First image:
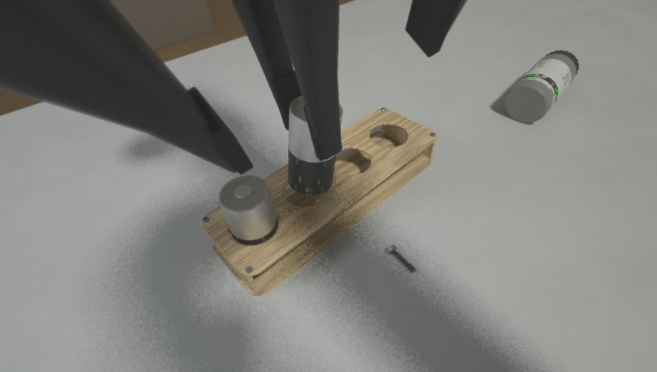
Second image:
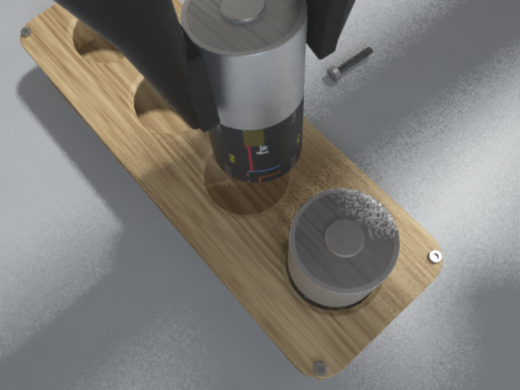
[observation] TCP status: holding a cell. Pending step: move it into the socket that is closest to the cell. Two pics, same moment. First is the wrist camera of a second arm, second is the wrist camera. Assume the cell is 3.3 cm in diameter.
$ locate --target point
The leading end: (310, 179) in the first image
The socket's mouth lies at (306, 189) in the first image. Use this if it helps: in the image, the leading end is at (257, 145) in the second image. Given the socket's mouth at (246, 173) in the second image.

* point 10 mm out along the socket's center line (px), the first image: (304, 180)
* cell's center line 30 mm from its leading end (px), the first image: (312, 147)
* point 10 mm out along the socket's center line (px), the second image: (244, 162)
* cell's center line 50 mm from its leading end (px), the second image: (246, 41)
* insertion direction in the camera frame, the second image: [0.06, 0.35, 0.94]
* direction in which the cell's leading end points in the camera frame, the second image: [0.07, 0.49, 0.87]
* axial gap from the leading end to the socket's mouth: 15.7 mm
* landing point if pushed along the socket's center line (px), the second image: (258, 162)
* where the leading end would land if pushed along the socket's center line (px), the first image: (311, 194)

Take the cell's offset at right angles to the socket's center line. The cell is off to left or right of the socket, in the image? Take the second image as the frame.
Right

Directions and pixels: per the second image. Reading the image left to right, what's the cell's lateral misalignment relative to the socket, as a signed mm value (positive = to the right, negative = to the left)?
+5.6 mm

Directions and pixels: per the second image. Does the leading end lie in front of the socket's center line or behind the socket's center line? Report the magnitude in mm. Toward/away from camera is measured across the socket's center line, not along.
behind, 3.9 mm

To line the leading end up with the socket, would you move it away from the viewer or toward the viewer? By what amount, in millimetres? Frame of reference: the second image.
toward, 3.9 mm

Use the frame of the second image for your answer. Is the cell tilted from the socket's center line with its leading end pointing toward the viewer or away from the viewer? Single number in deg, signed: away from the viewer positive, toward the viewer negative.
-9
